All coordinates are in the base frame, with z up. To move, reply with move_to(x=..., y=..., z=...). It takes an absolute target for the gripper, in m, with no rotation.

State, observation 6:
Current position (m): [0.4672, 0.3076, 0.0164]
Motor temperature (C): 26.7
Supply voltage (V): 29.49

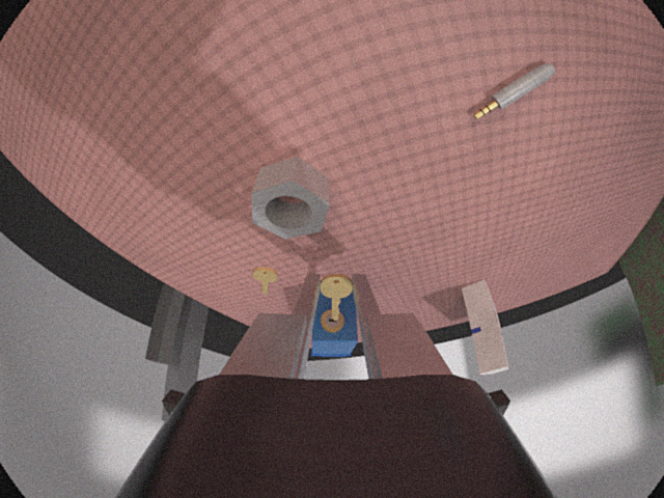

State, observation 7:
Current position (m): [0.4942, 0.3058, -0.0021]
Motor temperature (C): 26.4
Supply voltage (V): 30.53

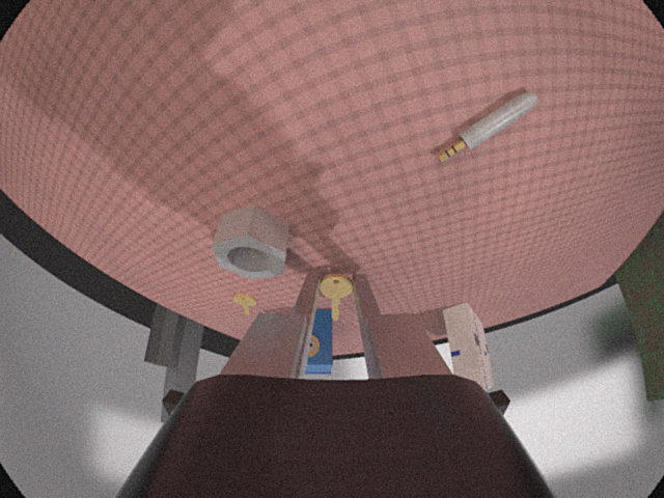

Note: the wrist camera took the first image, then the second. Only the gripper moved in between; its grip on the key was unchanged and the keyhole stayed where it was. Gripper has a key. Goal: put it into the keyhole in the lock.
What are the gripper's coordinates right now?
[0.4942, 0.3058, -0.0021]
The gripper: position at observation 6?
[0.4672, 0.3076, 0.0164]
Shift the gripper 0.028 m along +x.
move_to(x=0.5222, y=0.3058, z=-0.0021)
